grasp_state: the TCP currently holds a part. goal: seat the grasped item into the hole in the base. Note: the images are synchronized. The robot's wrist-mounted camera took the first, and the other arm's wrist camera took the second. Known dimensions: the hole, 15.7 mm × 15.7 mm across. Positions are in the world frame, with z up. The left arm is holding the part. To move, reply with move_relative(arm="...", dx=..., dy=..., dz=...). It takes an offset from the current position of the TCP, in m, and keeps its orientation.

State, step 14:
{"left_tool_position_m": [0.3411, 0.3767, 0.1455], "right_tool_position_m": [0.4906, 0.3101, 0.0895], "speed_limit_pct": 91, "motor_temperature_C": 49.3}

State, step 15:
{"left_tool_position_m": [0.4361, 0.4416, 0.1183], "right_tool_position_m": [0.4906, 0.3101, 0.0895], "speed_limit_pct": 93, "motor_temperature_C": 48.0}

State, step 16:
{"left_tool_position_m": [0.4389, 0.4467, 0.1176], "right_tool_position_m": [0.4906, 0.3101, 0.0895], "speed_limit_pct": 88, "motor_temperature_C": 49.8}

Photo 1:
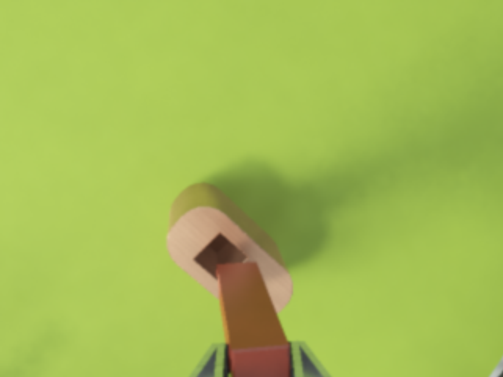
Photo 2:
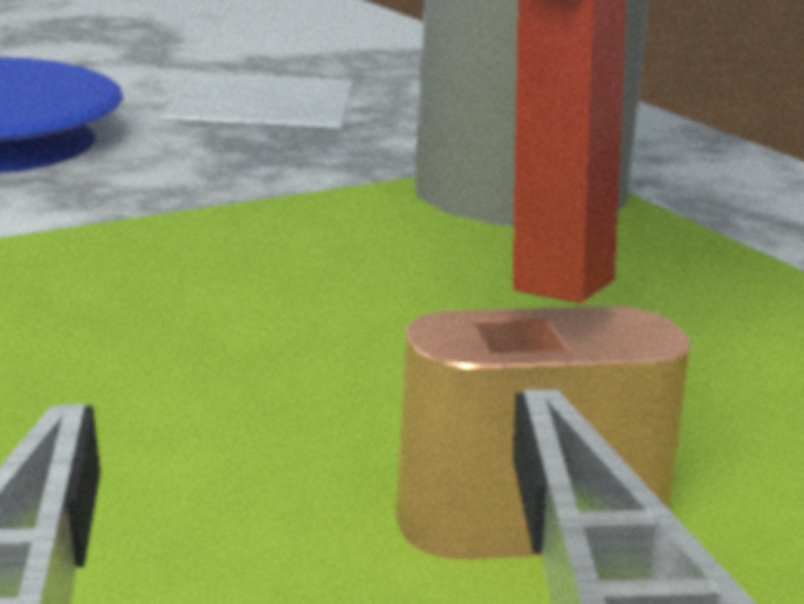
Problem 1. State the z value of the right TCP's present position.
0.0895 m
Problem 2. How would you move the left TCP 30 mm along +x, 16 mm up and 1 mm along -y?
move_relative(arm="left", dx=0.0300, dy=-0.0010, dz=0.0160)
